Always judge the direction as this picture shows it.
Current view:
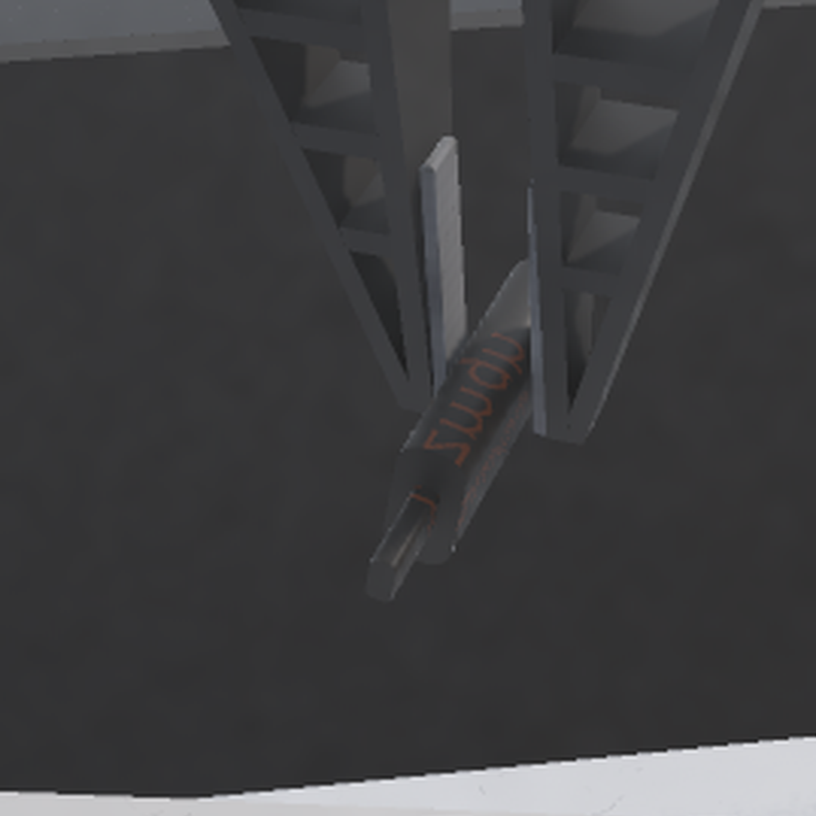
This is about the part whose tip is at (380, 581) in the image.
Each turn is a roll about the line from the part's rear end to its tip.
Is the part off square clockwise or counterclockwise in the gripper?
clockwise

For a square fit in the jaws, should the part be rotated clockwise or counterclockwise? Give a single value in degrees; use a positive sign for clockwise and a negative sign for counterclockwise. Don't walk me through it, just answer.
-13
